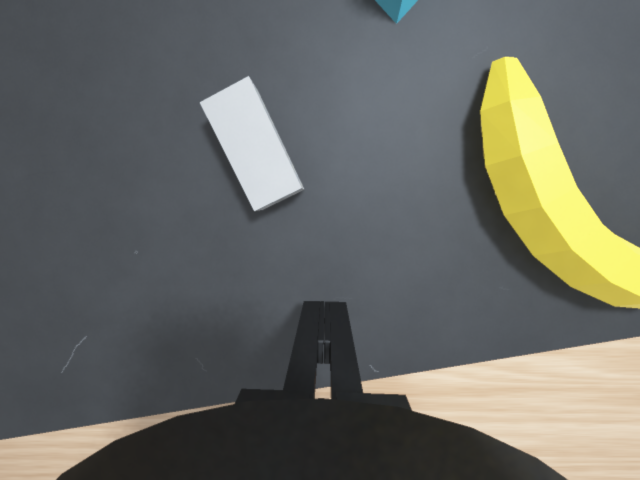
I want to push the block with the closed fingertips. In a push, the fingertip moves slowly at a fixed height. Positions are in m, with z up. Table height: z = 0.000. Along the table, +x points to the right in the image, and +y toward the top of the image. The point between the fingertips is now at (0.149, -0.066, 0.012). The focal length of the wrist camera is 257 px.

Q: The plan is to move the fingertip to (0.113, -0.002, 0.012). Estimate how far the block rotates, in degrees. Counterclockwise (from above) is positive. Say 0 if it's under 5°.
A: -17

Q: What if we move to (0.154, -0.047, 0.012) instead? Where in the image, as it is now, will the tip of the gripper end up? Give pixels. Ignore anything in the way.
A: (334, 276)

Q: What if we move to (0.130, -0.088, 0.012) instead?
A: (289, 348)
